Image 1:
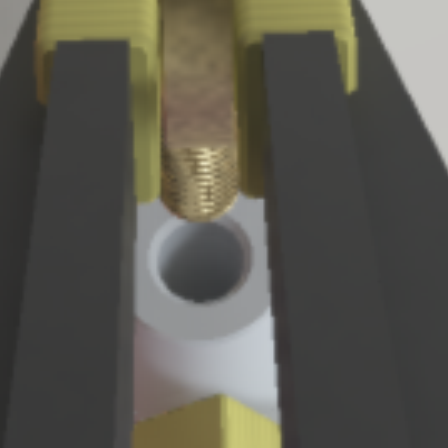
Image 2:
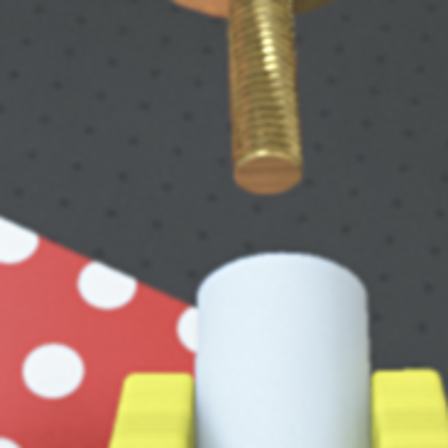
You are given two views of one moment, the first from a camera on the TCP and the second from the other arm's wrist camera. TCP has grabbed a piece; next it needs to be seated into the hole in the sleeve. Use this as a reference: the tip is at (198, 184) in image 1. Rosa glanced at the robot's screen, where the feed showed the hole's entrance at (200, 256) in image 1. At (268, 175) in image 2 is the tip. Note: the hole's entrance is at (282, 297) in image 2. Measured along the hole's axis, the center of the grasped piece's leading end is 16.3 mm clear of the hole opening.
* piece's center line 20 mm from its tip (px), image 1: (195, 69)
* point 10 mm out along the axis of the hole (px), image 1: (199, 205)
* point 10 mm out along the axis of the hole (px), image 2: (281, 220)
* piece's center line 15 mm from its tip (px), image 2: (263, 73)
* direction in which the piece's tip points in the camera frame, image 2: [0.06, 0.85, -0.52]
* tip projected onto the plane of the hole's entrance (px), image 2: (268, 298)
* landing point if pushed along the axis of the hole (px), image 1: (200, 270)

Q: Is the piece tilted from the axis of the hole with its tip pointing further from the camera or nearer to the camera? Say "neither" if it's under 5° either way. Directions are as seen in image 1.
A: neither

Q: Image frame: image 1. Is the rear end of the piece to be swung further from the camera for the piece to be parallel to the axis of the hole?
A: yes

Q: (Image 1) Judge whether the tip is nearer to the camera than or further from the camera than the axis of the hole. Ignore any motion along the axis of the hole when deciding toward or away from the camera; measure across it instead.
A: nearer

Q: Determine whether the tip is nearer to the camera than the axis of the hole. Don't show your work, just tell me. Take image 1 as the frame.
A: yes
